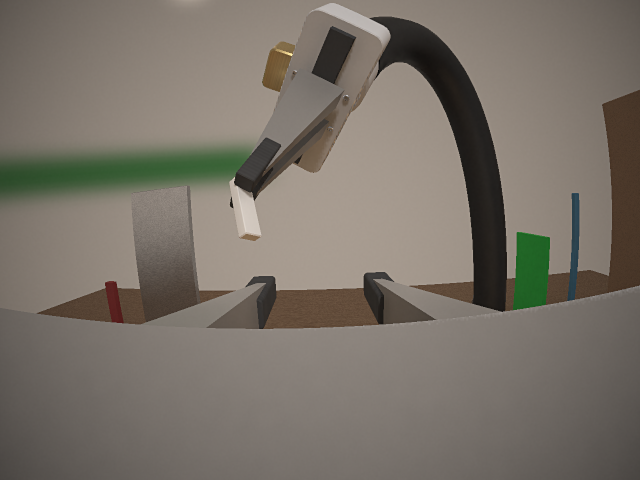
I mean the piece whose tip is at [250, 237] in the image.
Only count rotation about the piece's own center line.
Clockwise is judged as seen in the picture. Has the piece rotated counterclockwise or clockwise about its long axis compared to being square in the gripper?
clockwise

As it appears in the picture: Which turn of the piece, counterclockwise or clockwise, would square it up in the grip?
counterclockwise

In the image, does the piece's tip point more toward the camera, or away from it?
toward

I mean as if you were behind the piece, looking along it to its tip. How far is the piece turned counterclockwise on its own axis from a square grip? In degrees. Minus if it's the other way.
+30
